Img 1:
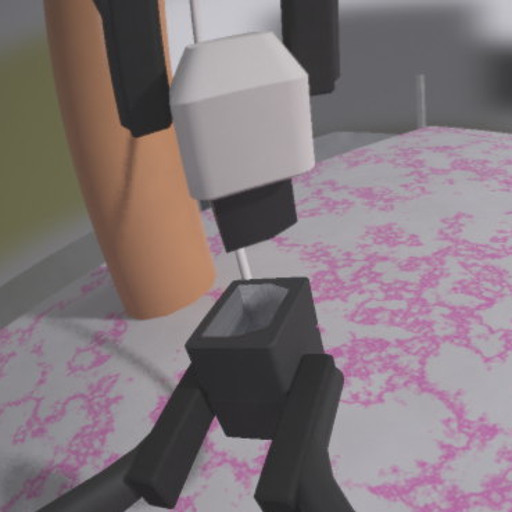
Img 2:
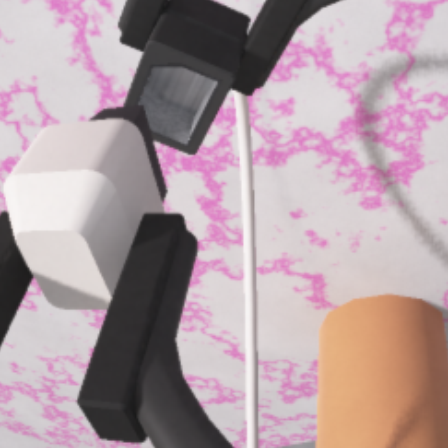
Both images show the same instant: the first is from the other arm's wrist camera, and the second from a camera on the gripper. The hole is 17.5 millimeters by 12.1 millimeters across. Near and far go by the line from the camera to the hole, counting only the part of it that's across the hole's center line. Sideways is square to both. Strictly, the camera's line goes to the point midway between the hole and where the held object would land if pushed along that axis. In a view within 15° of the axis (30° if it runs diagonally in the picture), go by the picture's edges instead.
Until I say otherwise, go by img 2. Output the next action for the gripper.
Tilt the held part's rear end 3.6 degrees right and 7.4 degrees farther from the camera, pivoting on its tip. Turn it 33.3 degrees clockwise, as seen from its rear end. Move the held part 5 mm right. Then slide it straight in.
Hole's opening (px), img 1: [249, 307]
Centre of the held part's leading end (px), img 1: [253, 218]
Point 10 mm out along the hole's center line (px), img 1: [235, 258]
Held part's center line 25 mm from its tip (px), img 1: [228, 63]
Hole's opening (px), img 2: [172, 102]
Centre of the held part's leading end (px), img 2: [124, 151]
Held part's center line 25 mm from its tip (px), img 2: [73, 254]
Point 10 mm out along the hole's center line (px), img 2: [160, 137]
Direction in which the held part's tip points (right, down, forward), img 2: [0.01, -0.60, 0.80]
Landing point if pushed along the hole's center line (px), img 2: [148, 92]
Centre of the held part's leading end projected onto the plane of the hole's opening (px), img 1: [273, 307]
